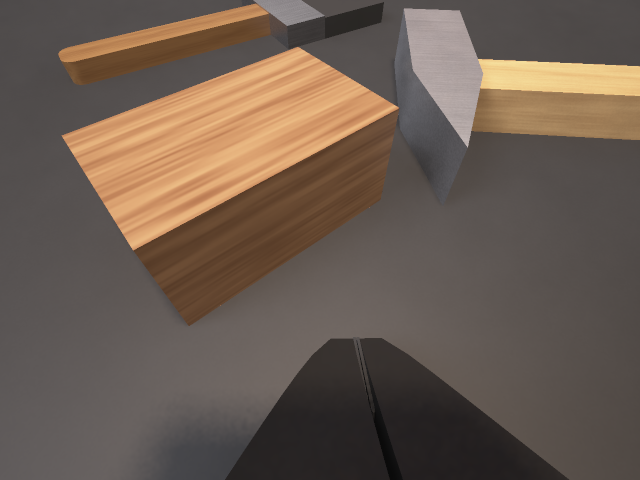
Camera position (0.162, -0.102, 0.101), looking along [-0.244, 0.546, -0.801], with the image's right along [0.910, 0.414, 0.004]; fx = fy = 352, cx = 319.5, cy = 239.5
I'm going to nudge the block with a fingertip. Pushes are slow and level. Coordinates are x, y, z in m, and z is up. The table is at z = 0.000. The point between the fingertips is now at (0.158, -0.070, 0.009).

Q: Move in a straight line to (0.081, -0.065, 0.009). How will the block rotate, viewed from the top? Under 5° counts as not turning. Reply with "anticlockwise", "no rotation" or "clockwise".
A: clockwise

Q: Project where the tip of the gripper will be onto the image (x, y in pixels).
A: (137, 242)

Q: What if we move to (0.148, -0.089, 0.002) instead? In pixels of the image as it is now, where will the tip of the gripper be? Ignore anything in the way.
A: (292, 413)

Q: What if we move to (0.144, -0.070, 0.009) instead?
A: (309, 332)

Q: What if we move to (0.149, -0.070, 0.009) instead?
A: (324, 338)

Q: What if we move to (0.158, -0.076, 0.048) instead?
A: (361, 307)
